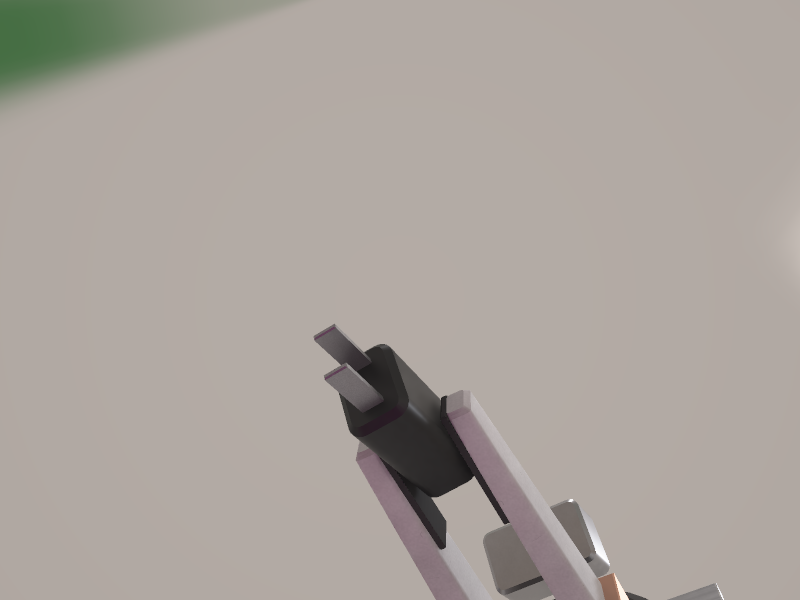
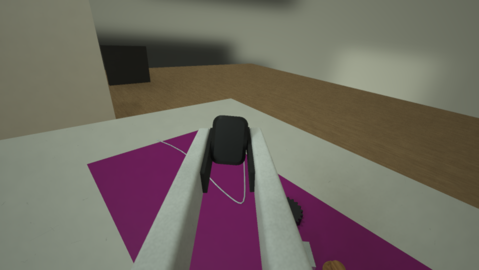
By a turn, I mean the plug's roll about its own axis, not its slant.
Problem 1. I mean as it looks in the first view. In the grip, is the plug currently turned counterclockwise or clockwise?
Counterclockwise
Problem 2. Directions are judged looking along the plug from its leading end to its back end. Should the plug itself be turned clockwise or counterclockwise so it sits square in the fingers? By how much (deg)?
Clockwise, 6°
